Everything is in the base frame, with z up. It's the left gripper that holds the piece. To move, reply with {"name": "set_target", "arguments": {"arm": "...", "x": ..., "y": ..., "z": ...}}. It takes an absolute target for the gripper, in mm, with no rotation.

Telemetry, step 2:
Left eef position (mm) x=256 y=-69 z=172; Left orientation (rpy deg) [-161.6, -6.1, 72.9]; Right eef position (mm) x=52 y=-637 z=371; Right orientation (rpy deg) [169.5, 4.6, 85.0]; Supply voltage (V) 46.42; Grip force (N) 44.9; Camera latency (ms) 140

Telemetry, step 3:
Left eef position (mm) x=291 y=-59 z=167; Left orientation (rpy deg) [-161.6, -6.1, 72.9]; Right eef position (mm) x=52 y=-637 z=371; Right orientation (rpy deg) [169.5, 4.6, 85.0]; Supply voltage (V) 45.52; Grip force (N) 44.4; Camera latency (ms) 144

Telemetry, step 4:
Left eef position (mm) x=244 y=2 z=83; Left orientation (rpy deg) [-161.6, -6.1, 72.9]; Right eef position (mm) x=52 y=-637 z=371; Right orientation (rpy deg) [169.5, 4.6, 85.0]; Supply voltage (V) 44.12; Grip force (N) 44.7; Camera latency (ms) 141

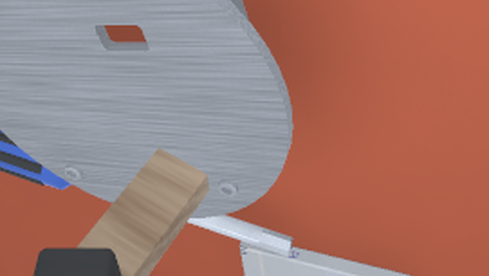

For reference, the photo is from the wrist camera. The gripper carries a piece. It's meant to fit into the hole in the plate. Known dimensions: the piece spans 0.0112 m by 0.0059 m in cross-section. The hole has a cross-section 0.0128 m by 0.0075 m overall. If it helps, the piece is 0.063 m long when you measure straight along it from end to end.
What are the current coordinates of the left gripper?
x=244 y=2 z=83
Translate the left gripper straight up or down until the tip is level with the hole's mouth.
{"name": "set_target", "arguments": {"arm": "left", "x": 244, "y": 2, "z": 54}}
